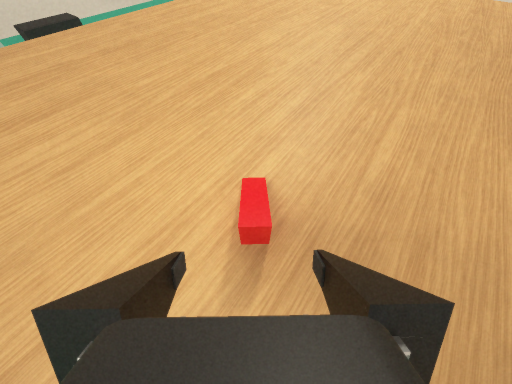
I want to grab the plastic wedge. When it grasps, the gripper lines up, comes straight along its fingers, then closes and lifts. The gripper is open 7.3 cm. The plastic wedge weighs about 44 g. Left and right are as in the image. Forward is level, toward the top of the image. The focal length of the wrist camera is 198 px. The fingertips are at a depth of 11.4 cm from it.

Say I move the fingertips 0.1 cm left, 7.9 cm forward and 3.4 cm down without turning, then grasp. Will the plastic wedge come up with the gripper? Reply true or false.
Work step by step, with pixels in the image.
Open fingertips: [212, 185] and [289, 184]
Their height above the table: 3.7 cm
Way in: clear.
Between the pads: nothing. They close 1.0 cm to the side of it.
Answer: false

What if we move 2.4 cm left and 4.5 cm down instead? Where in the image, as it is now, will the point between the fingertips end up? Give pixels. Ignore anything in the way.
[219, 276]

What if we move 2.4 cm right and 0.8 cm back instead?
[291, 274]

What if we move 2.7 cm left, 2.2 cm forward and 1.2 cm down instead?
[210, 232]

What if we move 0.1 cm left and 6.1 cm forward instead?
[249, 177]

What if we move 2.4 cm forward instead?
[250, 222]

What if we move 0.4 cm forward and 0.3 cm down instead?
[249, 254]

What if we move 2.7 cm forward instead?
[250, 217]

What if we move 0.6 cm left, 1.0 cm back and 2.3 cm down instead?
[240, 285]
